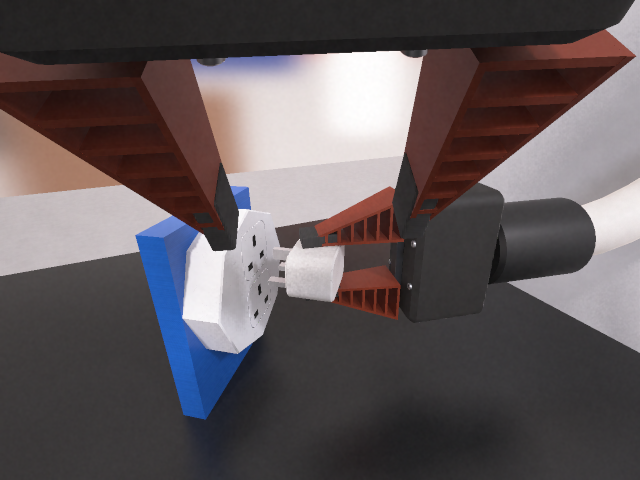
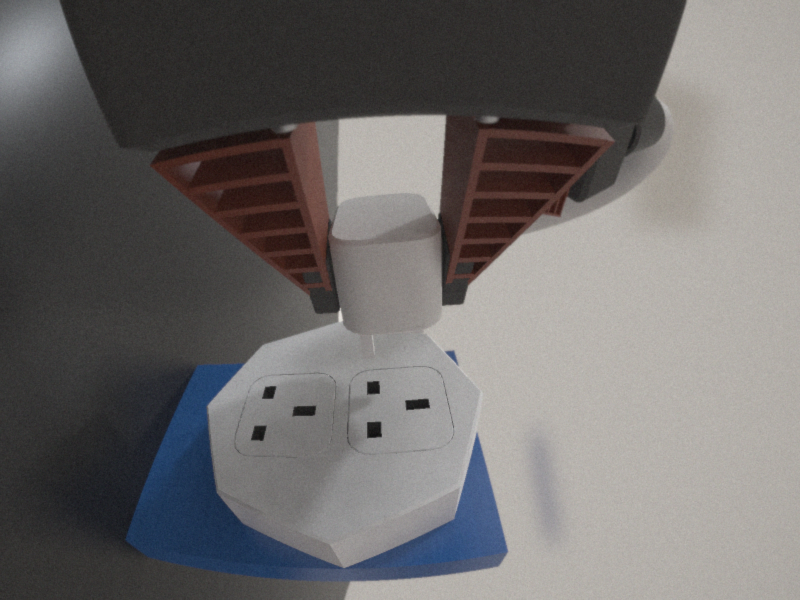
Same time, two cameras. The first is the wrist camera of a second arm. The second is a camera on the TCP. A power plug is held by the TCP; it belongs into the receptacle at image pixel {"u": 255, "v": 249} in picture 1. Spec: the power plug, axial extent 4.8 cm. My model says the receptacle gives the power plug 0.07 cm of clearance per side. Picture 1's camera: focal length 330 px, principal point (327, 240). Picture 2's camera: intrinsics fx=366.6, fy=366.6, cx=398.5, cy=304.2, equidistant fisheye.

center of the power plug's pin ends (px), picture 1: (274, 261)
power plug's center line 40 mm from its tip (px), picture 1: (327, 268)
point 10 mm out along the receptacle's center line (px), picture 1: (267, 250)
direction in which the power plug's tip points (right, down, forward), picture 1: [-0.98, -0.10, 0.19]
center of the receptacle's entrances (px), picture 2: (398, 405)
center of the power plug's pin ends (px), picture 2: (393, 333)
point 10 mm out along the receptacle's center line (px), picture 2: (397, 388)
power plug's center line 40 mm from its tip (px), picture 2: (384, 235)
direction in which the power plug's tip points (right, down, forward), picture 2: [0.06, 0.84, 0.54]
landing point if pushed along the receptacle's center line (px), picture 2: (396, 375)
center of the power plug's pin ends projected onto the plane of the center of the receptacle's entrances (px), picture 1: (245, 259)

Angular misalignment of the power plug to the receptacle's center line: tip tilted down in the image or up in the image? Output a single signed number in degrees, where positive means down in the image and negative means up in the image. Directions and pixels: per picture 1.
-1

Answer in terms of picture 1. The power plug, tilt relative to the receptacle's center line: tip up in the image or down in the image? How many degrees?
up, 1°

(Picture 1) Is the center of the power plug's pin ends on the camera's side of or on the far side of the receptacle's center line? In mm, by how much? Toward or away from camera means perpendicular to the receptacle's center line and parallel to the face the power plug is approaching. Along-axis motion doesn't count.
camera's side, 15 mm

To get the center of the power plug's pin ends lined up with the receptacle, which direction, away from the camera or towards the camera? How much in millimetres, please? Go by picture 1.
away, 15 mm

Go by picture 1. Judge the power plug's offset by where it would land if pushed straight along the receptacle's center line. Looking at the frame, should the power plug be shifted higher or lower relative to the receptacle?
Higher

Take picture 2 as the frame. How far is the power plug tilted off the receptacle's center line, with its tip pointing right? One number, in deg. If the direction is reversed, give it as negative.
1

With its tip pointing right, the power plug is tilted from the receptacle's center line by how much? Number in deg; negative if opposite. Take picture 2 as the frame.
1

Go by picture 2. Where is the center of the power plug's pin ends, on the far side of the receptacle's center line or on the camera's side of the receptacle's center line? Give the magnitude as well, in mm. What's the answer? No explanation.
far side, 17 mm
